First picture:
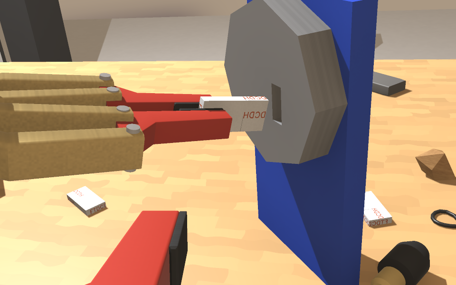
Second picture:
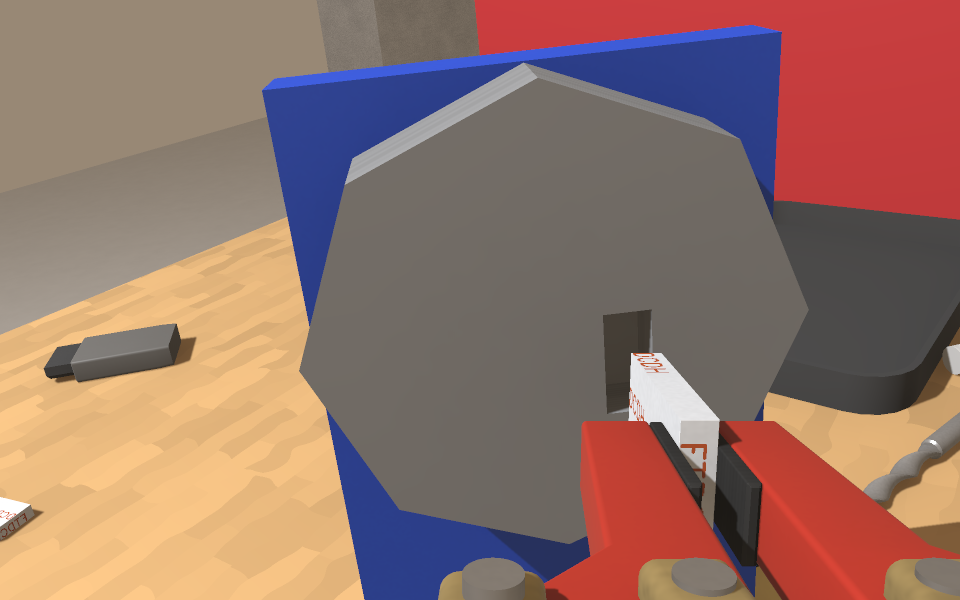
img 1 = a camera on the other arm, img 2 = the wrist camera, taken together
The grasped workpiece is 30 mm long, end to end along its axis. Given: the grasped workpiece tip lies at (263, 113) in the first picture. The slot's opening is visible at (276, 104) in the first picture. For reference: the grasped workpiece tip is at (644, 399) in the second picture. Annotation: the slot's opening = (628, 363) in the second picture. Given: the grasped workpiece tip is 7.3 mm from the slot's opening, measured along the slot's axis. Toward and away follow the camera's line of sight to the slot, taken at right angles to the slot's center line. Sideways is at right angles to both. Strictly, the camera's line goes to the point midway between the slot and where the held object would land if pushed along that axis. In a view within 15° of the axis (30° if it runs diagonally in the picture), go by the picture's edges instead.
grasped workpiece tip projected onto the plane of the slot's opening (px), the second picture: (632, 376)

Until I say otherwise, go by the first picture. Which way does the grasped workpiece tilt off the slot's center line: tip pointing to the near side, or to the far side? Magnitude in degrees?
far side, 3.3°
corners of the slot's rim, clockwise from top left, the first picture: (271, 83), (280, 87), (281, 125), (272, 119)
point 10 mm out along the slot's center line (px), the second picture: (645, 395)

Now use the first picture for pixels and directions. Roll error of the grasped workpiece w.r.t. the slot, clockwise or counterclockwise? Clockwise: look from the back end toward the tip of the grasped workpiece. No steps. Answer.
clockwise

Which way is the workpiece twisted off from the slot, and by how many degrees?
Clockwise, 6.1°
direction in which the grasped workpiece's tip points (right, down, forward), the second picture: [0.00, -0.19, 0.98]
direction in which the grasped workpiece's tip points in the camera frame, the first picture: [0.90, -0.04, 0.43]

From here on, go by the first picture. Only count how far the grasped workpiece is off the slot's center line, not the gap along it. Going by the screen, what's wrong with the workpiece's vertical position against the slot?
It's low

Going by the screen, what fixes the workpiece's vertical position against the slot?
Bring it higher
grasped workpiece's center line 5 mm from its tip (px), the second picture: (651, 410)
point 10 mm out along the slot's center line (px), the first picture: (256, 109)
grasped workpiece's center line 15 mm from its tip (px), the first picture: (232, 114)
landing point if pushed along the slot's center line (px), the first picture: (277, 109)

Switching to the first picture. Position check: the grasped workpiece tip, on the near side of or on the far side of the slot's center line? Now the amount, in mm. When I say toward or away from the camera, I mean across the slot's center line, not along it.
far side, 0.6 mm
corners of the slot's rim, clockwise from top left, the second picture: (602, 315), (651, 309), (653, 408), (607, 414)

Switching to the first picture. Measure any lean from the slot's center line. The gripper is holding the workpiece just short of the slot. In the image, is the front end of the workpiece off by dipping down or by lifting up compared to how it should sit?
down

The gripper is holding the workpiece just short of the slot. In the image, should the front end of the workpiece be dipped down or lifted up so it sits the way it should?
up

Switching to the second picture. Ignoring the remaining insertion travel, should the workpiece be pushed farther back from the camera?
No.

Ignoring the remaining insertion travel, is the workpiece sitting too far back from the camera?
Yes.

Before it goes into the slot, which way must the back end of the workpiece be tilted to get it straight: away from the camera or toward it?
The back end must be tilted 12.6° away from the camera.

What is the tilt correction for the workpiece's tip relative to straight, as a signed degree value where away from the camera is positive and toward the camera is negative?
-12.6°
